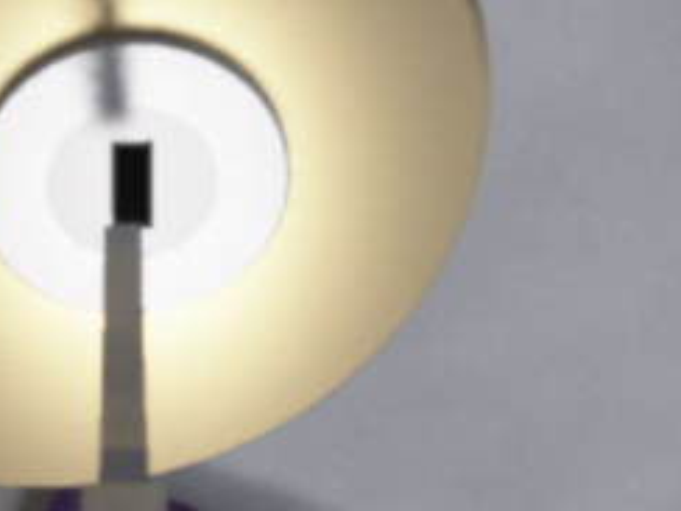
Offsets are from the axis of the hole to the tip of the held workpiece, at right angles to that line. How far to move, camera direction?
1.2 mm away from the camera.
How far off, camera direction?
1.2 mm too close to the camera.
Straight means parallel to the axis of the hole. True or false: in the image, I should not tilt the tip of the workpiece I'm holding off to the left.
False
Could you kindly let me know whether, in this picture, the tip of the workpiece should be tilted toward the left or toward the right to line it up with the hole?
The tip should be tilted toward the left.
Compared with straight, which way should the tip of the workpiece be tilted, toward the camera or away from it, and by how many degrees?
Toward the camera, 3°
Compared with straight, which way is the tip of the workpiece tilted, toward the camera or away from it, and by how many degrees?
Away from the camera, 3°
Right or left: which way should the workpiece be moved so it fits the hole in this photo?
right
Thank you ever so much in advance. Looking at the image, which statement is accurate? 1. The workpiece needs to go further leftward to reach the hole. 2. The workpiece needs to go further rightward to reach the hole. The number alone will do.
2
